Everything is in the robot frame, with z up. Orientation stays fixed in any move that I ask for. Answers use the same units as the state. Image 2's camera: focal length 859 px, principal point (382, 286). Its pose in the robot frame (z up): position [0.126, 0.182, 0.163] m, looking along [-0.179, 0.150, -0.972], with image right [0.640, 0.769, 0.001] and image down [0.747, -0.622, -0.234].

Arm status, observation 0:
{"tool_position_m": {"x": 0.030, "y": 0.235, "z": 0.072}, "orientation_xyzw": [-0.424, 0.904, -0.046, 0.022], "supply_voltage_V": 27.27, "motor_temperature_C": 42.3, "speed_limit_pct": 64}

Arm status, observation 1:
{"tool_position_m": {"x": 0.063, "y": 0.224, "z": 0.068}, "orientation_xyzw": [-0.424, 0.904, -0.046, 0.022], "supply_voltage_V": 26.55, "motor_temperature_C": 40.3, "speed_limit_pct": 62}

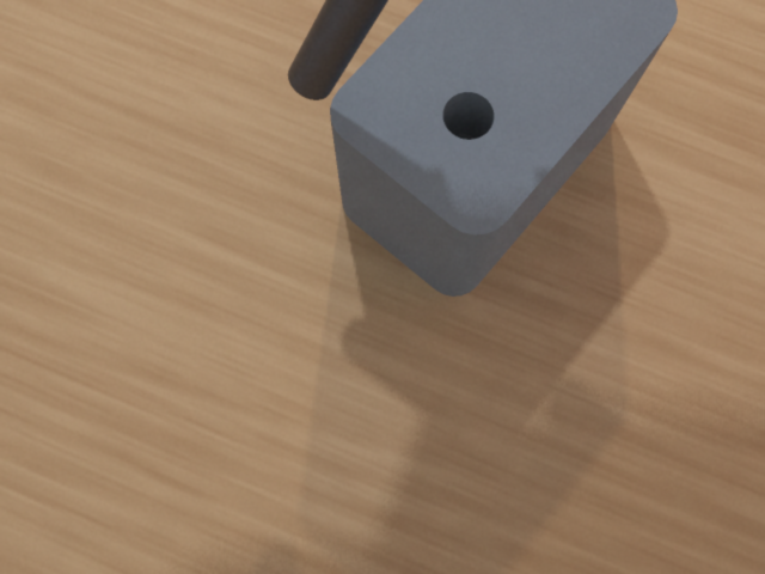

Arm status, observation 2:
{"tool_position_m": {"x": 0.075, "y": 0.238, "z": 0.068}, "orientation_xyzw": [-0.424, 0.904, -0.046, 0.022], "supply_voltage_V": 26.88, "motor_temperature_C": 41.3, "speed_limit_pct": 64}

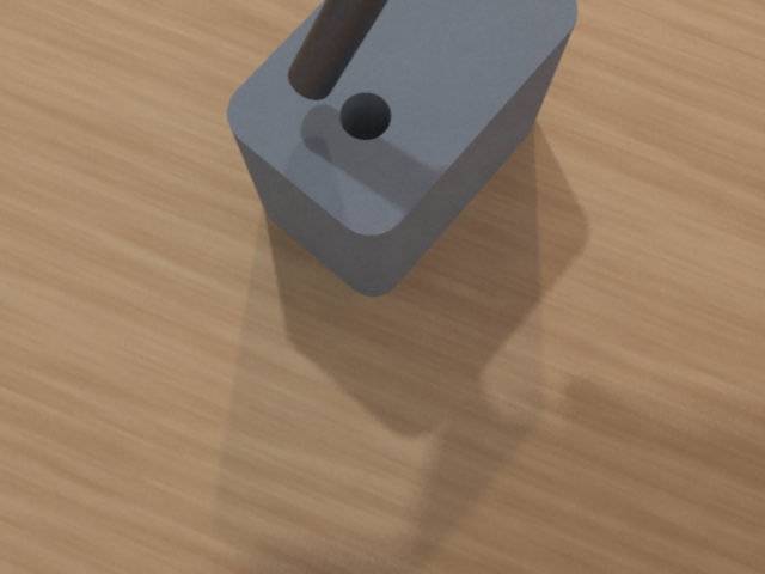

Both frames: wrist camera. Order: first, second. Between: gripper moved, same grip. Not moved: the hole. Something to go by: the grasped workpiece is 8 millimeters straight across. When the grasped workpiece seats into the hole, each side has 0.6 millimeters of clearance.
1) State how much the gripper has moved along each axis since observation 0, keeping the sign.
{"x": 0.045, "y": 0.003, "z": -0.004}

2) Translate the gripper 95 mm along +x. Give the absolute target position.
{"x": 0.170, "y": 0.238, "z": 0.068}
